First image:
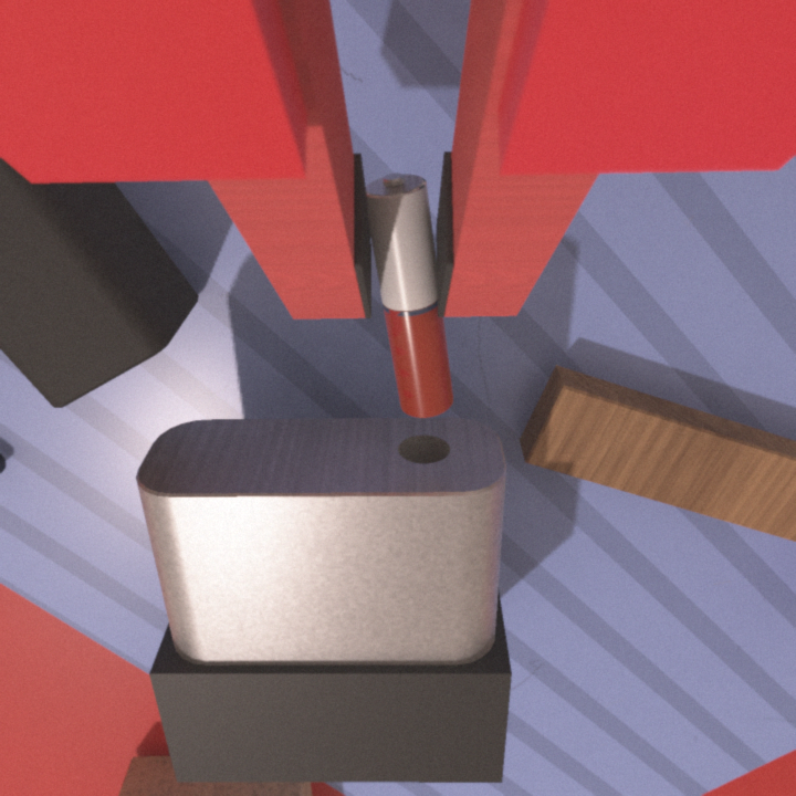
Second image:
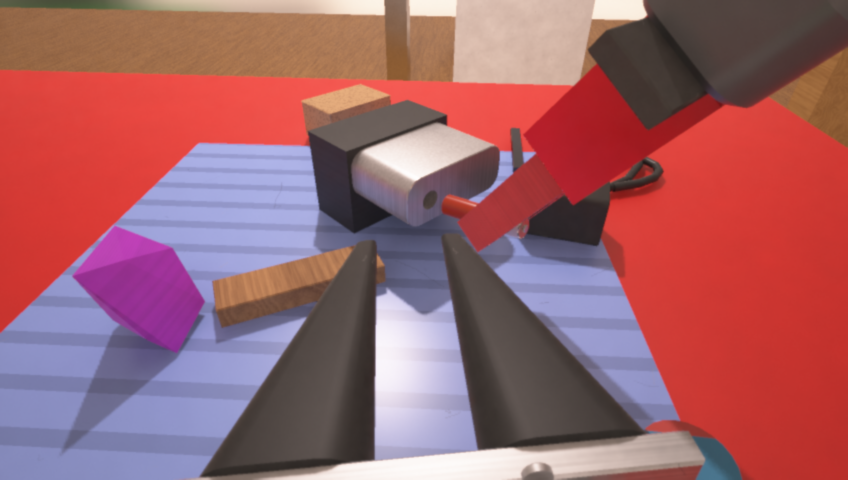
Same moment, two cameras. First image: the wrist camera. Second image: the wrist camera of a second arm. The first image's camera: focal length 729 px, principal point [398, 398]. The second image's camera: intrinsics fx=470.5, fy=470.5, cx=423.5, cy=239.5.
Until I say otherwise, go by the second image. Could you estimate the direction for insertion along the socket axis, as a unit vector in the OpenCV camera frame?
[-0.69, -0.43, 0.58]
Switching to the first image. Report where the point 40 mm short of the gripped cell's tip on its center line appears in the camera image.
[397, 207]
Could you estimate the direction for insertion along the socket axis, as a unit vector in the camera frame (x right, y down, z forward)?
[0.01, 0.87, 0.48]
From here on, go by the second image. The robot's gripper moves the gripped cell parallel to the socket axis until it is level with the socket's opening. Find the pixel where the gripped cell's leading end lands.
[429, 195]
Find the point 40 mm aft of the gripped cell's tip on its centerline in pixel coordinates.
[516, 225]
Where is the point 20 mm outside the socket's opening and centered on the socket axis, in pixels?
[457, 214]
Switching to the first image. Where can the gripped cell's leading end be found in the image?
[427, 403]
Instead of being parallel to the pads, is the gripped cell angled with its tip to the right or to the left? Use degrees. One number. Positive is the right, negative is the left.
7.3
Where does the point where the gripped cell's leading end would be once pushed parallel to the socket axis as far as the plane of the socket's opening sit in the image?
[426, 457]
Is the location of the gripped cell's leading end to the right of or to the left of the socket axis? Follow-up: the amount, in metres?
Right, 0.001 m
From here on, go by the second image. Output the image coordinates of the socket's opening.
[430, 200]
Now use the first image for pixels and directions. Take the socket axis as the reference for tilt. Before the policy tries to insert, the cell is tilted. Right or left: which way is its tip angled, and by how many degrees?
Right, 7.2 degrees
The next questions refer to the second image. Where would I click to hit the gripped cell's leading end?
[447, 204]
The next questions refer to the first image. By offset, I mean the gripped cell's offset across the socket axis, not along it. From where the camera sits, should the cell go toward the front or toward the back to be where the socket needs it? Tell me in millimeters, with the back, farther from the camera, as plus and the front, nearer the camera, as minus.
+3 mm
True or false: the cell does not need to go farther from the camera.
False
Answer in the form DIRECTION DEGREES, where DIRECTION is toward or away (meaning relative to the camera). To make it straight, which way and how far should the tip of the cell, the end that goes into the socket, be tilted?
toward 6.0
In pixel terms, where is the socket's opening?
[424, 448]
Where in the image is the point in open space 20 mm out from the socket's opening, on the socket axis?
[424, 363]
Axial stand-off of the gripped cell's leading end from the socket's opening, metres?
0.013 m
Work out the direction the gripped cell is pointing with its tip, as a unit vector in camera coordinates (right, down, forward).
[0.14, 0.81, 0.56]
